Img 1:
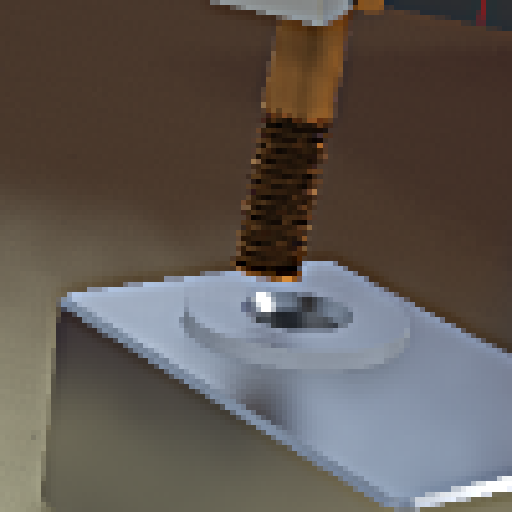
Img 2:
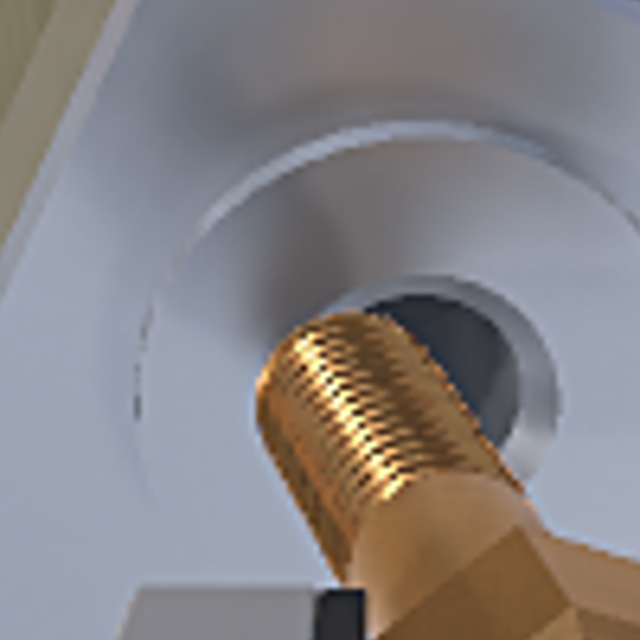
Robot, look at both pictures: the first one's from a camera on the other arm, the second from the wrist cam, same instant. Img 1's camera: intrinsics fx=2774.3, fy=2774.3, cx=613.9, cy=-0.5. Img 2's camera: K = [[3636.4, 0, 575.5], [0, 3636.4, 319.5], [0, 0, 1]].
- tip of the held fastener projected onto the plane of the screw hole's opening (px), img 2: (336, 355)
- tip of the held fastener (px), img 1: (266, 273)

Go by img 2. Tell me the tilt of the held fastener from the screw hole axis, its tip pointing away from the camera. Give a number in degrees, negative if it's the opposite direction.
-1.9

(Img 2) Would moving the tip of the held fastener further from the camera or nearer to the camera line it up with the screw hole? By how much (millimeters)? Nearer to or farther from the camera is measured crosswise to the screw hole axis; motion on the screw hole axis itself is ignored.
further, 3 mm

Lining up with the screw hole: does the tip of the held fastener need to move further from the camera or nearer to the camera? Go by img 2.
further
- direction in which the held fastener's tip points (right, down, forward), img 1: [-0.20, 0.98, 0.06]
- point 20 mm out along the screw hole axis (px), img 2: (461, 598)
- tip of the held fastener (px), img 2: (343, 395)
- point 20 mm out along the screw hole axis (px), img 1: (317, 135)
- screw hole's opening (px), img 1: (297, 311)
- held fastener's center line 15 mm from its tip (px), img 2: (430, 536)
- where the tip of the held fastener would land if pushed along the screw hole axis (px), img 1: (261, 314)

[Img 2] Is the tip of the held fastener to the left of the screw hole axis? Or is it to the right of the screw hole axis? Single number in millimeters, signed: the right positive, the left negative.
-3

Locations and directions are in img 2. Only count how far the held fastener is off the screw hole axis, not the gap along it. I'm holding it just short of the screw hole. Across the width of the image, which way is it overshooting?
To the left.

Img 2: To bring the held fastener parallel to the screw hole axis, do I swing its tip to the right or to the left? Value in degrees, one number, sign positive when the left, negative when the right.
-9.3

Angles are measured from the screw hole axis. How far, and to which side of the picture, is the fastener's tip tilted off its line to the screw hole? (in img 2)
9.3° to the left
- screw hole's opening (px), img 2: (419, 406)
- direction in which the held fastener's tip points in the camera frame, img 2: [-0.28, -0.34, 0.90]
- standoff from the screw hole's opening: 5 mm
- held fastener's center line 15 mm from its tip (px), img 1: (292, 138)
